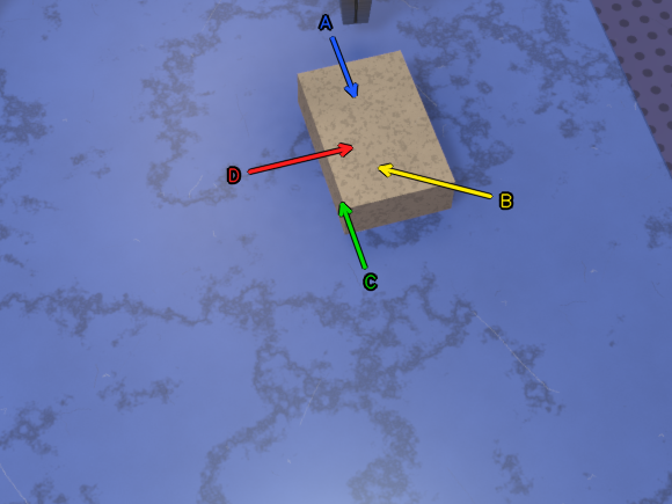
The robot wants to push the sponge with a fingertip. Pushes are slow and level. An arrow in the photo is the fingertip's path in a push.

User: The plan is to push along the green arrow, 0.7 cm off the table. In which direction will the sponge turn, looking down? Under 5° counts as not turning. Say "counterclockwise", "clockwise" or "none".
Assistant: clockwise
